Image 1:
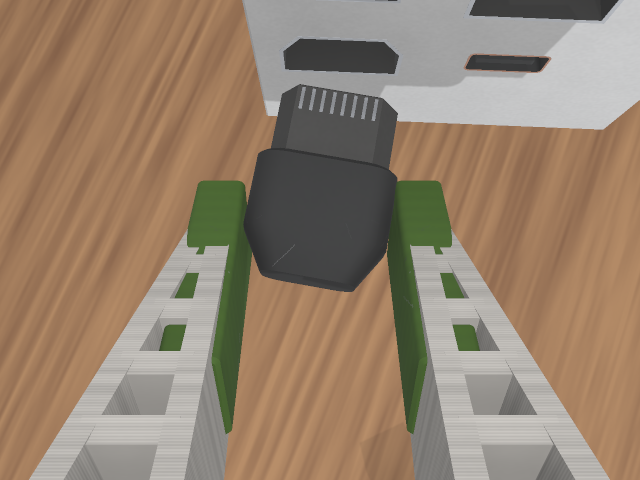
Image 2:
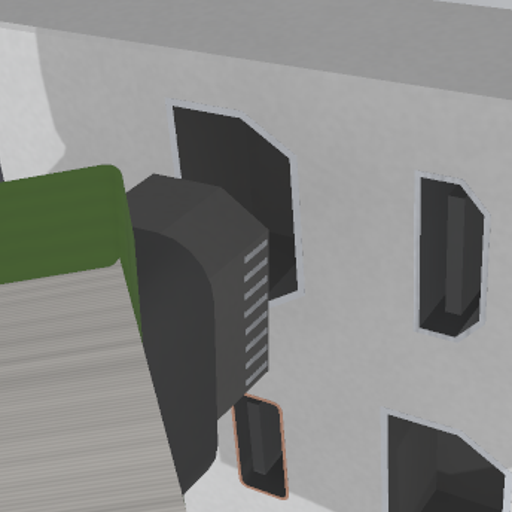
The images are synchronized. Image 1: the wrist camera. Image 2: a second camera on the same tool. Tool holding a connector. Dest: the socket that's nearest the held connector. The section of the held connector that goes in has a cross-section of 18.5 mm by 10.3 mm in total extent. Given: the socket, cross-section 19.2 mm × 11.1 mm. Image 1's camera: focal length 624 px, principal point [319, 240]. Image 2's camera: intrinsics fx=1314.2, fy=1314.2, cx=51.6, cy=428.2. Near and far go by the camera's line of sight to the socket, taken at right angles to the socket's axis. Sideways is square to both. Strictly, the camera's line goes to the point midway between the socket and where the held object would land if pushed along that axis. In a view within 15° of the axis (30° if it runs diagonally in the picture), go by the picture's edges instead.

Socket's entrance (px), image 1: [340, 56]
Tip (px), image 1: [339, 104]
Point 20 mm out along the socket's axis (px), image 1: [336, 171]
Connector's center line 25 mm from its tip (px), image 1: [311, 257]
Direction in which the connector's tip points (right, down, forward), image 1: [0.18, -0.96, 0.21]
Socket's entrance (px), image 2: [237, 214]
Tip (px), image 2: [213, 287]
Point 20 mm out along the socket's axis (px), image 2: [109, 342]
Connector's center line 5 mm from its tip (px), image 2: [181, 314]
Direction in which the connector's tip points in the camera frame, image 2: [0.59, -0.50, 0.63]
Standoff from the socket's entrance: 10.2 mm
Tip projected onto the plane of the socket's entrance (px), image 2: [275, 223]
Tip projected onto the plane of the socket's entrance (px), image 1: [342, 45]
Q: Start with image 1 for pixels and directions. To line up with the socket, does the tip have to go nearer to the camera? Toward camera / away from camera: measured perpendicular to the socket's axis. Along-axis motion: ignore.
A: No
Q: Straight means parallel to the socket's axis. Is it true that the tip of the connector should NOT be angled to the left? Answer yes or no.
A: no
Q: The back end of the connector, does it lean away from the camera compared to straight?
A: No
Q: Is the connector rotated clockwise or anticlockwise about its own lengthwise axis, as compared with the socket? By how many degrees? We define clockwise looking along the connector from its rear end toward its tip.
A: 0°
